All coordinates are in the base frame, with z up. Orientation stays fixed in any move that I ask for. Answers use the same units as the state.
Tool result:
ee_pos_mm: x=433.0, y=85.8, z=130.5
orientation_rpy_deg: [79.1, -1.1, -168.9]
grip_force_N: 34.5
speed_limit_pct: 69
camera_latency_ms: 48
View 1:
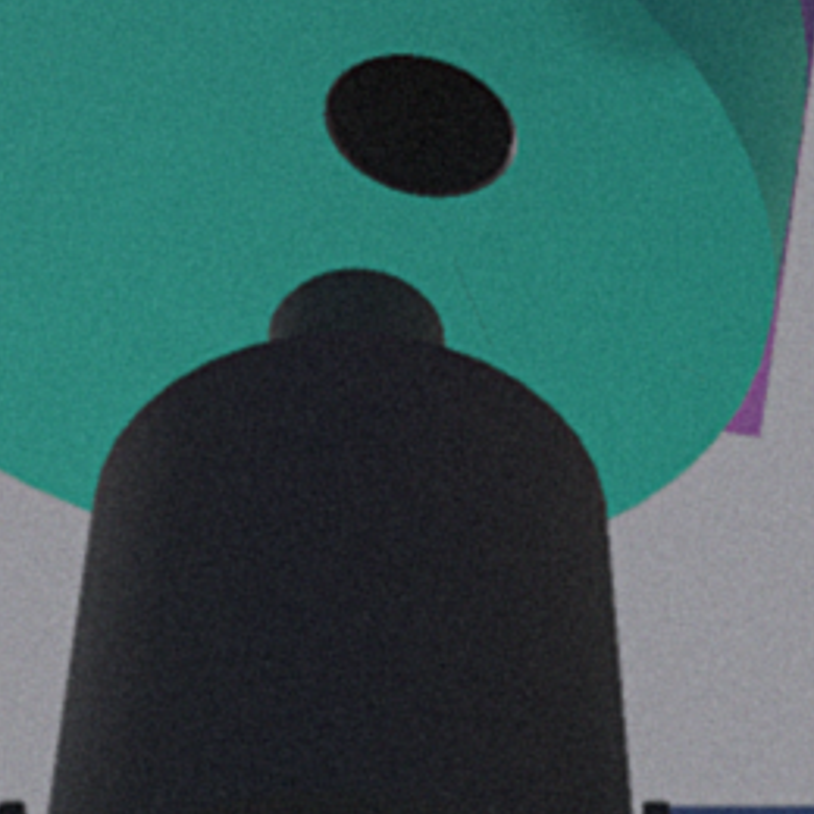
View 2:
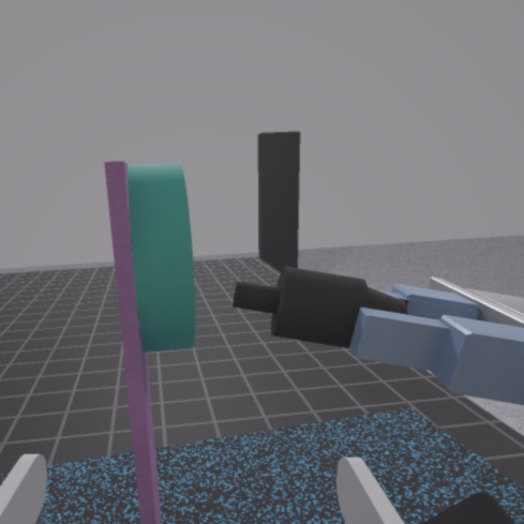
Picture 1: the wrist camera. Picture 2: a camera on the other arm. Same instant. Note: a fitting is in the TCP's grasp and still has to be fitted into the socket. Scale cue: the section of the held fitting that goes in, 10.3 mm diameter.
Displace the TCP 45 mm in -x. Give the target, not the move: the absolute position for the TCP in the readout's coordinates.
x=388.0, y=85.8, z=130.5
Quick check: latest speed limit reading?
69%
